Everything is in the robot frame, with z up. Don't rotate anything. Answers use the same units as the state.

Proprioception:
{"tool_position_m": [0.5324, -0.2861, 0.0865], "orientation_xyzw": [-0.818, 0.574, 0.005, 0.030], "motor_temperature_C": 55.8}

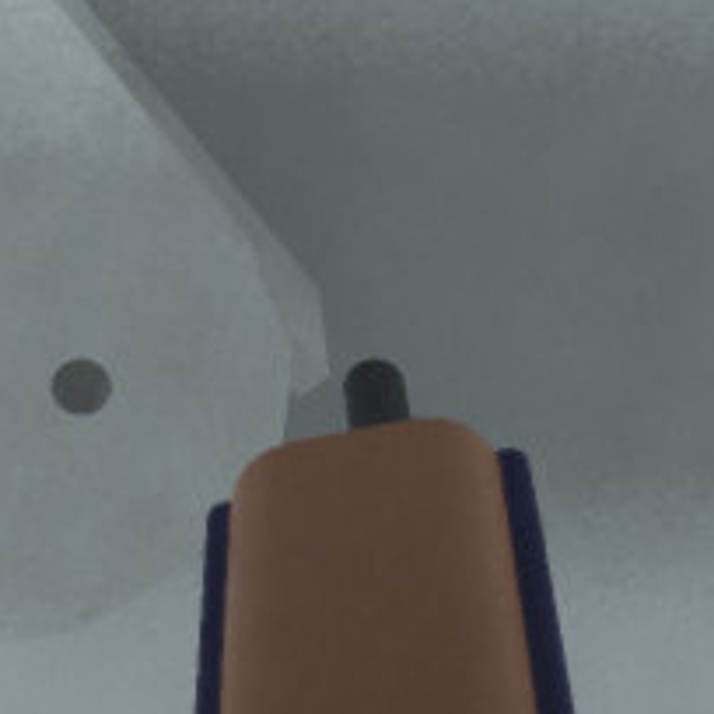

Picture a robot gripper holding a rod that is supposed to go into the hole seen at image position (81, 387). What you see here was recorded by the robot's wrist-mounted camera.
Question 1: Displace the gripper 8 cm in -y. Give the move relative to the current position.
[0.0000, -0.0800, 0.0000]
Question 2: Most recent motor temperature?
55.8 C
